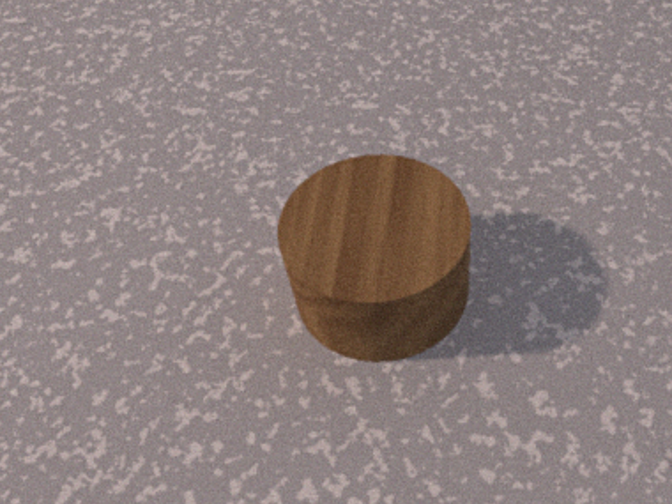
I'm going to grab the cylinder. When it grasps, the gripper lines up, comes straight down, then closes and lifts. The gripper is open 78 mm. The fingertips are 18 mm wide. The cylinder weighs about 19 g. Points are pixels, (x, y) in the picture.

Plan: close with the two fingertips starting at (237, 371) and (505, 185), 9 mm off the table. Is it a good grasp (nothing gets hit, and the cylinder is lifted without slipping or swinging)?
Yes.
